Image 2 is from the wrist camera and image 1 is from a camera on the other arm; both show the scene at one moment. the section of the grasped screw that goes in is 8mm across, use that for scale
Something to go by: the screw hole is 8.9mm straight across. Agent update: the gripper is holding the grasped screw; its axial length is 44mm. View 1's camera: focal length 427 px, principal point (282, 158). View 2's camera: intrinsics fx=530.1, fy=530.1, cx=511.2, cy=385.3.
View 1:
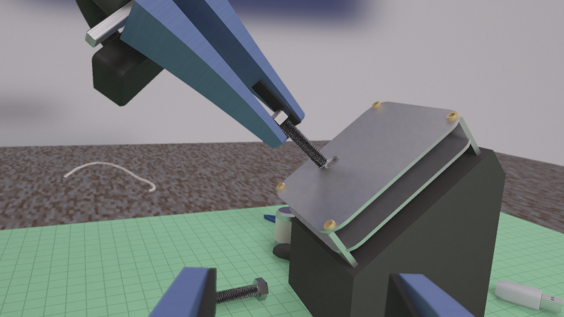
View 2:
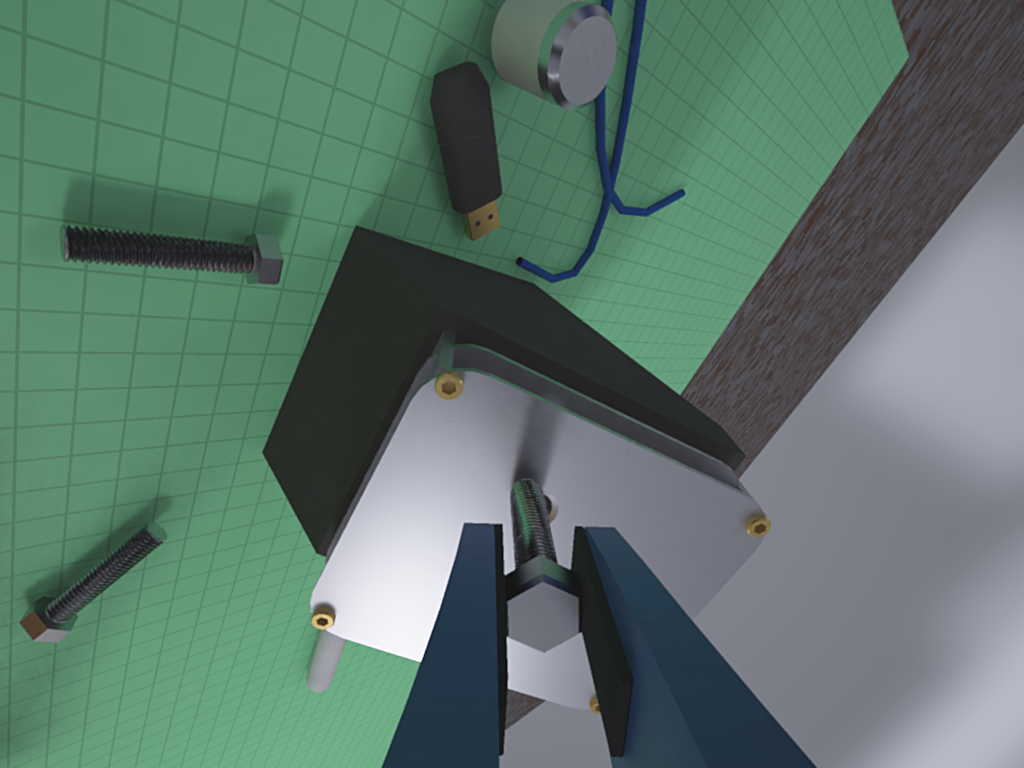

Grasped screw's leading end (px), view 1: (323, 164)
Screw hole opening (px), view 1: (332, 161)
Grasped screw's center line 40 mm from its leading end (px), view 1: (279, 118)
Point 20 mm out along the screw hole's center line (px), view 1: (314, 137)
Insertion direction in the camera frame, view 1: [0.56, 0.75, 0.36]
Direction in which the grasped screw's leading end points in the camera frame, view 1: [0.69, 0.69, 0.22]
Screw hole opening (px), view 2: (534, 509)
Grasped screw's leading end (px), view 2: (526, 493)
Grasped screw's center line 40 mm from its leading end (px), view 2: (541, 602)
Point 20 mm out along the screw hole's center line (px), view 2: (544, 571)
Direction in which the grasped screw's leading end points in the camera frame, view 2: [-0.03, -0.24, 0.97]
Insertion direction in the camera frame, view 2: [-0.06, -0.42, 0.91]
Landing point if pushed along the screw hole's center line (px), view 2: (526, 491)
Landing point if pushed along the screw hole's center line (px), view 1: (324, 165)

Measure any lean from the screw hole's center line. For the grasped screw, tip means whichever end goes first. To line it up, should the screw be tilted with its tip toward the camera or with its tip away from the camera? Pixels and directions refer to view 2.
Tilt it 11° with its tip toward the camera.

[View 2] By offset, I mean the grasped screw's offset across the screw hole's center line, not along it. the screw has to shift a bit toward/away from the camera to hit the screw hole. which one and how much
away, 5.6 mm

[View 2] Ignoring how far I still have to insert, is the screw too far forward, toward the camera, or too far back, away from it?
It's too far forward.
